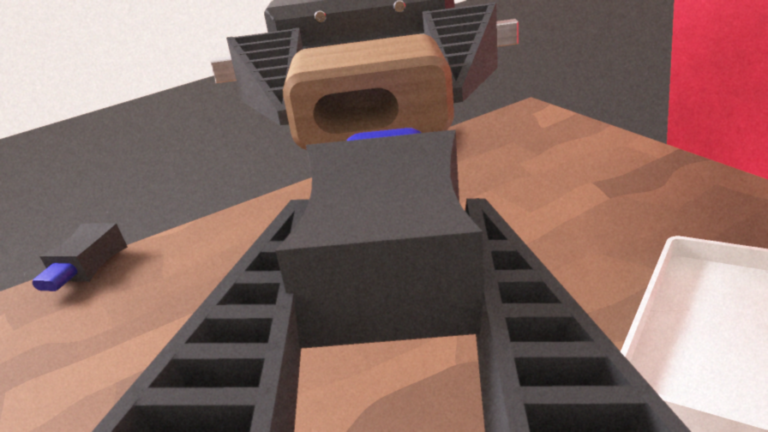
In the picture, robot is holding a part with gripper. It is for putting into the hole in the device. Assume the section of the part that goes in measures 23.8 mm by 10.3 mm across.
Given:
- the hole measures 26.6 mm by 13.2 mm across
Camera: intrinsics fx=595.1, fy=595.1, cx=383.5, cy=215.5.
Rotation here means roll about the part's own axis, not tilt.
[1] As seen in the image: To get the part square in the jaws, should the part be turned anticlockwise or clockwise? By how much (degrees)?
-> 6° clockwise
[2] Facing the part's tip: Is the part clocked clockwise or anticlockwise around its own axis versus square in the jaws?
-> clockwise
